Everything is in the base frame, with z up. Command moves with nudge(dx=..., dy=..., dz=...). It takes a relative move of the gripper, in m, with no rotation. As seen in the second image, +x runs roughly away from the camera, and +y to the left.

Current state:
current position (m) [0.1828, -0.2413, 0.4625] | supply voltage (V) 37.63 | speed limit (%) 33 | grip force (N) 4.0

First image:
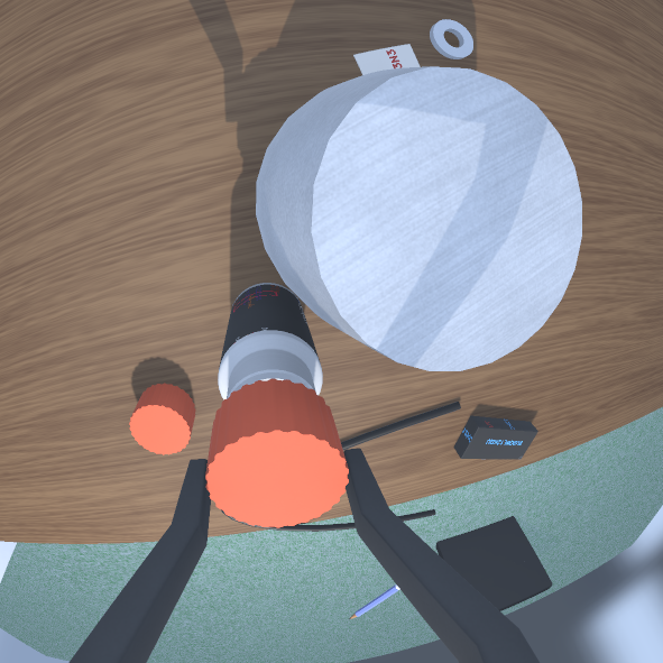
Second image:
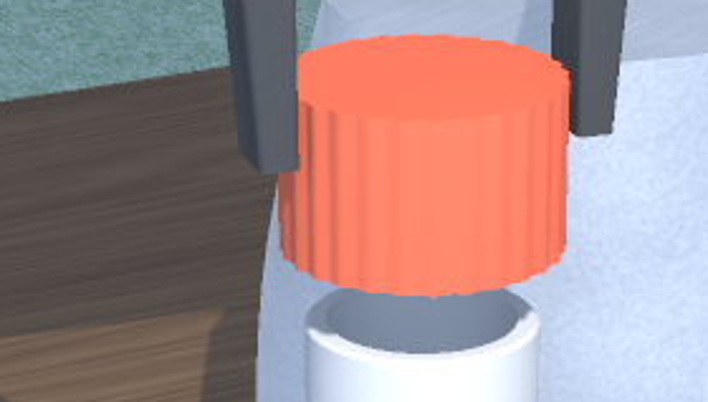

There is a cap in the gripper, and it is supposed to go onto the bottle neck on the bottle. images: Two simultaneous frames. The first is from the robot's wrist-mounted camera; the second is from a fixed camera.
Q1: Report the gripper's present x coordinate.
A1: 0.1828 m

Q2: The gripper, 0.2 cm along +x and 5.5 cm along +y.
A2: nudge(dx=0.0020, dy=0.0550, dz=0.0000)

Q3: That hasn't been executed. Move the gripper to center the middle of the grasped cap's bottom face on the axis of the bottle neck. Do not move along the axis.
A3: nudge(dx=0.0000, dy=0.0000, dz=0.0000)
